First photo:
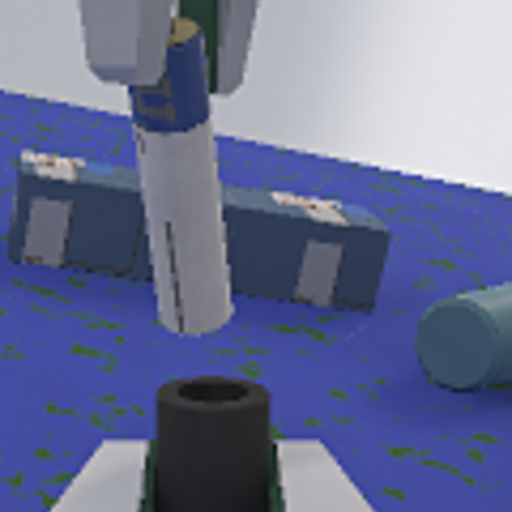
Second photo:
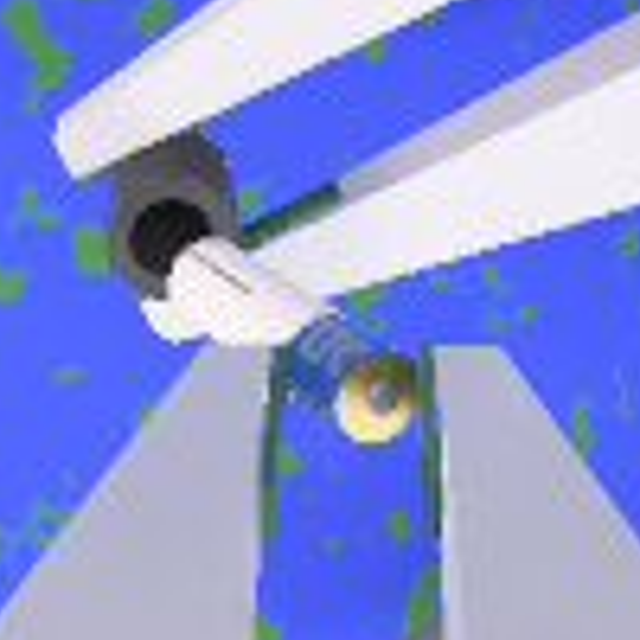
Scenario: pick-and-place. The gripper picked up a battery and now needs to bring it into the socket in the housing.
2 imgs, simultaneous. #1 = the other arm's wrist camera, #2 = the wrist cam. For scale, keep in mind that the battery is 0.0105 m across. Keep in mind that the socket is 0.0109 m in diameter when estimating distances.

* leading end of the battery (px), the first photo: x=196, y=315
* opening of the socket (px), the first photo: x=213, y=391
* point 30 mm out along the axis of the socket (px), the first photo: x=215, y=192
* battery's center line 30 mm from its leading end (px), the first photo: x=173, y=130
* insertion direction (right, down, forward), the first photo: [-0.01, 0.99, 0.15]
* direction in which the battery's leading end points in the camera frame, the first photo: [0.09, 0.86, 0.50]
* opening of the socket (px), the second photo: x=172, y=239
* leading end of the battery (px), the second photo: x=208, y=280
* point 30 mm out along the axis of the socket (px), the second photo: x=173, y=330
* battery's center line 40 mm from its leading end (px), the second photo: x=360, y=384
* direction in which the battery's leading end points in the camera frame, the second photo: [-0.48, -0.14, 0.87]
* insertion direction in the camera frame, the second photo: [-0.12, -0.22, 0.97]
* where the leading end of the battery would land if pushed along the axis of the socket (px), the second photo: x=205, y=244
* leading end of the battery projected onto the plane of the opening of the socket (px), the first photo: x=195, y=398

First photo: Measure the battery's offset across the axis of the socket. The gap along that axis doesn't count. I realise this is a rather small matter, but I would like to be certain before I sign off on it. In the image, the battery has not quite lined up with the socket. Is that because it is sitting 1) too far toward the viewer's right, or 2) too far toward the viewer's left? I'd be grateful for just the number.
2

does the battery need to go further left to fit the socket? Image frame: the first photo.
no

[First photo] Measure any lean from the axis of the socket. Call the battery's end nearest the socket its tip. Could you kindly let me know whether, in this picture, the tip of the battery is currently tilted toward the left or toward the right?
The tip is tilted toward the right.

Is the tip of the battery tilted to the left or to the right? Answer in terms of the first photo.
The tip is tilted to the right.

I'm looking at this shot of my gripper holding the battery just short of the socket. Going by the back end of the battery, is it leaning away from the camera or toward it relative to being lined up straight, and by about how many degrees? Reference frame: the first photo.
Toward the camera, 21°

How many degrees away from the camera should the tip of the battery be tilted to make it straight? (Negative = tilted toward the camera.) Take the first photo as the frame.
-21°

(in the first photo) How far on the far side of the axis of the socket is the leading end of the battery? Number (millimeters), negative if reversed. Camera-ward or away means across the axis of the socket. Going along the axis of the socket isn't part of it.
-4

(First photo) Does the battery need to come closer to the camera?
No.

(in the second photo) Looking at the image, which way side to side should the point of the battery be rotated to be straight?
Right

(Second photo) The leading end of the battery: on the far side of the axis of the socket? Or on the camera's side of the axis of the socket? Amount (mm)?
far side, 1 mm

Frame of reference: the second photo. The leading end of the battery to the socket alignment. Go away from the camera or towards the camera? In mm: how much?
towards, 1 mm
